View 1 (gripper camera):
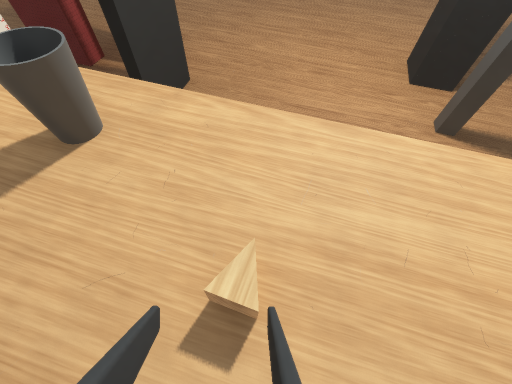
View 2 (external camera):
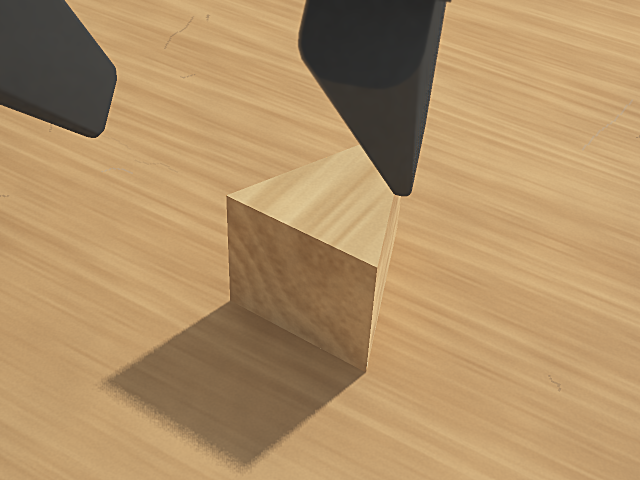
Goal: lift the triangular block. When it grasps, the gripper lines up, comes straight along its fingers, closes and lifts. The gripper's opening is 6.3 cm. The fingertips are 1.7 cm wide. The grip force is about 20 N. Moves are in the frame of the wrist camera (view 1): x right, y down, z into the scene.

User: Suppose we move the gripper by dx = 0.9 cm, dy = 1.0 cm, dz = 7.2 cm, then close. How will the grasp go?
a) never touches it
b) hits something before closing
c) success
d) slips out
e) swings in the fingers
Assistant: c

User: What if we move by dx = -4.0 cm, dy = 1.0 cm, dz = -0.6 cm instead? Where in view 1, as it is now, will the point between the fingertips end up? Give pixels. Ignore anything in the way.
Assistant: [140, 340]

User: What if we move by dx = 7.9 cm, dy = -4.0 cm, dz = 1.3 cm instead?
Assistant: [340, 245]
